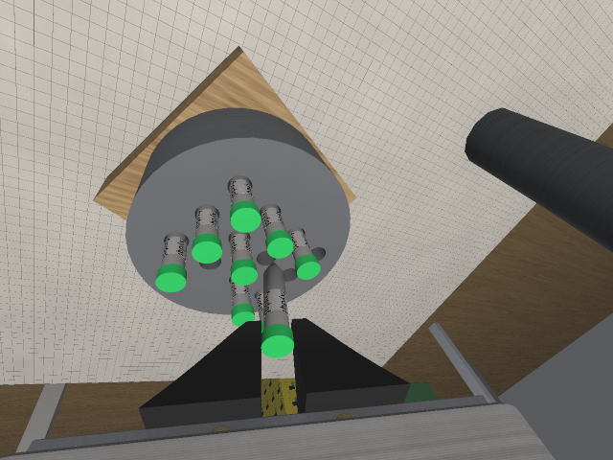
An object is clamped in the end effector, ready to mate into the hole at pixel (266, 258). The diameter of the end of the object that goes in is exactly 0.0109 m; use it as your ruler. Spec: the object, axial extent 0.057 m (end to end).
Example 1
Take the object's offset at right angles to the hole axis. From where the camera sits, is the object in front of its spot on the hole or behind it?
in front
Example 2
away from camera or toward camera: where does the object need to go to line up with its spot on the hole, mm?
away from camera, 11.1 mm
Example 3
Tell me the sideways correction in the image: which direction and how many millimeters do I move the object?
Left, 3.0 mm
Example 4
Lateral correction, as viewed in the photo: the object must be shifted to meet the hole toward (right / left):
Left
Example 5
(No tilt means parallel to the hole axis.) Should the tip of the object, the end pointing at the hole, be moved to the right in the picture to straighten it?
No
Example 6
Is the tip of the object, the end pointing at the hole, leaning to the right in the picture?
Yes
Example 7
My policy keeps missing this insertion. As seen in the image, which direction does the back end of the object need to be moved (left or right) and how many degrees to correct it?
Right, 6.4 degrees
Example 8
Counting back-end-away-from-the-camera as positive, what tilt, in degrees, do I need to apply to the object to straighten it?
9.0 degrees
